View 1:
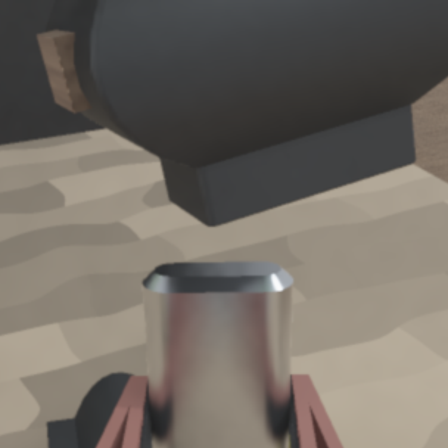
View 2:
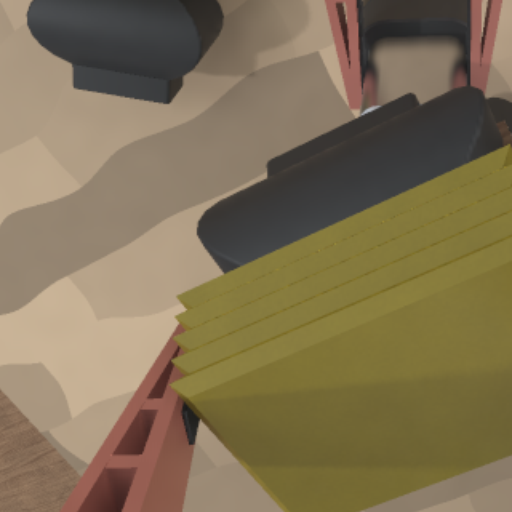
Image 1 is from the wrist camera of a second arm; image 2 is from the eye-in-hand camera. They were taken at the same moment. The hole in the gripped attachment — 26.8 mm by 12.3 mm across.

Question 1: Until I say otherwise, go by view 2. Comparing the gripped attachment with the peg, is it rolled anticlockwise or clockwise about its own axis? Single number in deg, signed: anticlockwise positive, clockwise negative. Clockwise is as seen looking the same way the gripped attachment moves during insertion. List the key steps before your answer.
Across its leading end, its midline runs from (286,196) to (431,128)
Matched to the peg, that would run from (277,172) to (437,153)
So it's rolled about 21° anticlockwise
Answer: +21
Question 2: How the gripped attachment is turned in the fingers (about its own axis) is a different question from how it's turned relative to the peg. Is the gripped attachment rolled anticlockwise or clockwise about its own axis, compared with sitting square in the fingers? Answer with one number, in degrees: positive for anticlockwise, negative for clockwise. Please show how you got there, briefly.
Across its leading end, its midline runs from (286,196) to (431,128)
Square in the fingers, that would run from (277,172) to (437,153)
So it's rolled about 21° anticlockwise
Answer: +21
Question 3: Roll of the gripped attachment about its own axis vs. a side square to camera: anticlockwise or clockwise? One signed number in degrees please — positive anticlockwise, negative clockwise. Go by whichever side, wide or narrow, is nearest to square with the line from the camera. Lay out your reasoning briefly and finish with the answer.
Across its leading end, its midline runs from (286,196) to (431,128)
Square to the camera, that would run from (278,180) to (436,146)
So it's rolled about 15° anticlockwise
Answer: +15
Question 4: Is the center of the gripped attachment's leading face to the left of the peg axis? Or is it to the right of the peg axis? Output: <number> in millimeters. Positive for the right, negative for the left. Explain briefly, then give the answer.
Leading end at (357,163), peg at (412,130)
Gap along the axis ≈ 14.3 mm
Pushed straight on, it lands at (361,128)
Its miss has a component of 50.5 px to the left
Scale that way ≈ 4.5 px/mm
Offset = 50.5 / 4.5 = 11.2 mm
Answer: -11.2
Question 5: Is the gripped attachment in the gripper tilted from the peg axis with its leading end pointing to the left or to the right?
left
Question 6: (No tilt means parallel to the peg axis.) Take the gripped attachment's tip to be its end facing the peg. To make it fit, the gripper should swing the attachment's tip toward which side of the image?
Right
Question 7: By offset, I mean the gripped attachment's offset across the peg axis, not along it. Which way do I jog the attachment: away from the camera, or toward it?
toward
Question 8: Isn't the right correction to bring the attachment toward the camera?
Yes
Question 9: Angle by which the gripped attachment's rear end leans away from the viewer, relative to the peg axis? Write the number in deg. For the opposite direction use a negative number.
-1
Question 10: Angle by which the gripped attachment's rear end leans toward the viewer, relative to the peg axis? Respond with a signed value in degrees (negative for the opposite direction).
+1
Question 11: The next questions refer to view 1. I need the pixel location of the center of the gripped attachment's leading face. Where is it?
(289,182)
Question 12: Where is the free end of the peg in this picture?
(217,269)
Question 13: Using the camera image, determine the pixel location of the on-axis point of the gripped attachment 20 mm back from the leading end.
(267,46)
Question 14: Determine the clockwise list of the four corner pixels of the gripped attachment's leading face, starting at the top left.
(167,200), (354,143), (420,162), (209,229)
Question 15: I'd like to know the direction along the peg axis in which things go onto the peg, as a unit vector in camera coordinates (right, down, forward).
[0.02, 0.89, 0.46]
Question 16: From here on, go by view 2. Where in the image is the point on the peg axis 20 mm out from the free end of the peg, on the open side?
(410,179)
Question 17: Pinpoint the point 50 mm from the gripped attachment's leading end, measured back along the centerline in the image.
(388,317)
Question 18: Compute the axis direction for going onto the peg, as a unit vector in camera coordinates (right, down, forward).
[0.09, -0.66, 0.75]
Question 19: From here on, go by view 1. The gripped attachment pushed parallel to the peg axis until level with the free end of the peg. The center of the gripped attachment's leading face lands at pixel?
(286,269)
